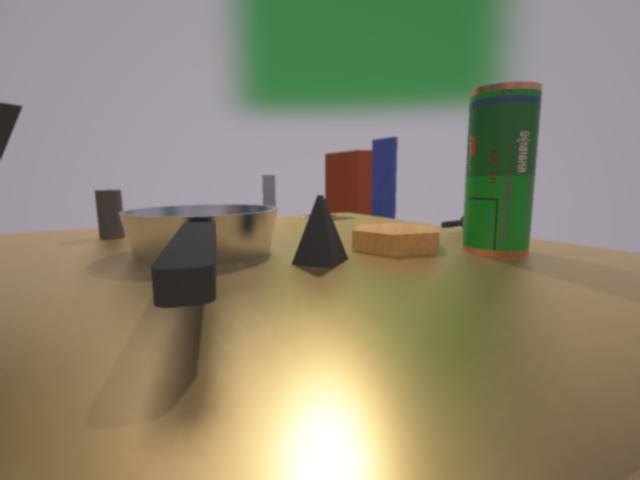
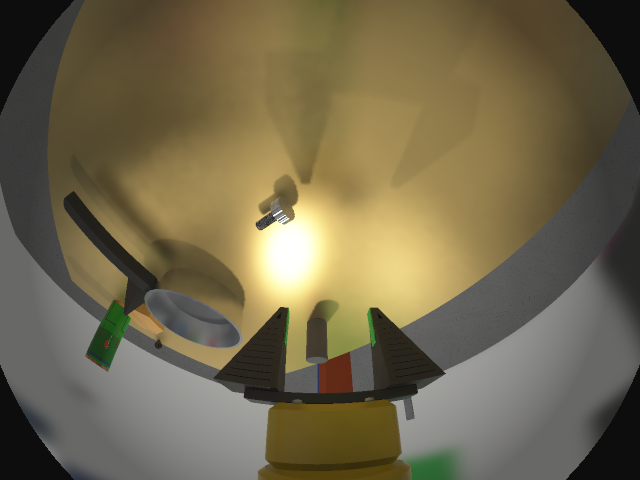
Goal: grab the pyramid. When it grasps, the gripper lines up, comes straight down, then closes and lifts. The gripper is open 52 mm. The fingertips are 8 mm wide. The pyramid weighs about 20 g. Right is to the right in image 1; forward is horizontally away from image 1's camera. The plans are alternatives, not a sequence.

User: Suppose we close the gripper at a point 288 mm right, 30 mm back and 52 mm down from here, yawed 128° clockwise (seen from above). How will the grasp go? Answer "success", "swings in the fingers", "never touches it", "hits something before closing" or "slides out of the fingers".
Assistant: slides out of the fingers

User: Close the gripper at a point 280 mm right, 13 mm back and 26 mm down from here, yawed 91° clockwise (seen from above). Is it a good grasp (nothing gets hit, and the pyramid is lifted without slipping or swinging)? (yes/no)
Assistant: yes

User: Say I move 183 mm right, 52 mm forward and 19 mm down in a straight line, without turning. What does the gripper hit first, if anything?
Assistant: Nothing

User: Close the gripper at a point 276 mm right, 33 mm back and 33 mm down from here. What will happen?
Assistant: The fingers miss it, and close on air.

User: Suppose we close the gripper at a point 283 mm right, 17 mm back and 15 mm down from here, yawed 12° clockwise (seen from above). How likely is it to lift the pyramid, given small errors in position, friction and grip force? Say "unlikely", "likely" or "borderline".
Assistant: borderline

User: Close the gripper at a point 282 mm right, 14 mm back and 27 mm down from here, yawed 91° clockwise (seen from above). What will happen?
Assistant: It's held firmly, and lifts cleanly.

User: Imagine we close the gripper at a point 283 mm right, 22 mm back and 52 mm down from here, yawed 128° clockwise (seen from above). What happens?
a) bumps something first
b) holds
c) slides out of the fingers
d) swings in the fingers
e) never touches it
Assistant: c

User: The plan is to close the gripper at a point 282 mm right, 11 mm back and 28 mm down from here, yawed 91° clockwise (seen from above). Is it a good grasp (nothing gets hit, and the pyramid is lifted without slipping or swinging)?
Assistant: Yes.

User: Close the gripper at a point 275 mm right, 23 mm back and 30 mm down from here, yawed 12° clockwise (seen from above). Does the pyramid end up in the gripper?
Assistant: No.

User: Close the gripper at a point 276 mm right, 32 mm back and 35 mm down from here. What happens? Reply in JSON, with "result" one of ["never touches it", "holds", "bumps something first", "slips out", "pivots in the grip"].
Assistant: {"result": "never touches it"}

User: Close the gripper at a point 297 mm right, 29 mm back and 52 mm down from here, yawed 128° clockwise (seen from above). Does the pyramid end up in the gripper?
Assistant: No
